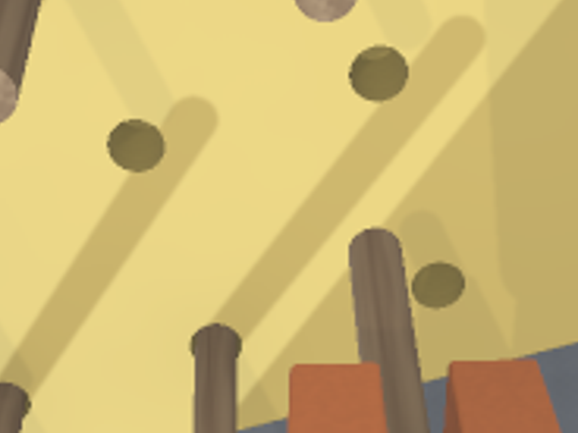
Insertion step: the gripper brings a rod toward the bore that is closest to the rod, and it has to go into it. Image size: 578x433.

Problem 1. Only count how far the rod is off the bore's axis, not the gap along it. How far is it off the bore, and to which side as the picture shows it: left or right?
3.0 mm to the left
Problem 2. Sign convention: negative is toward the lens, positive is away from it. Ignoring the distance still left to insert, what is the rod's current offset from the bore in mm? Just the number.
2.2
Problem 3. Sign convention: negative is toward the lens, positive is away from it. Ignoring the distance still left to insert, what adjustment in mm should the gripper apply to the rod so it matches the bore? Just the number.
-2.2
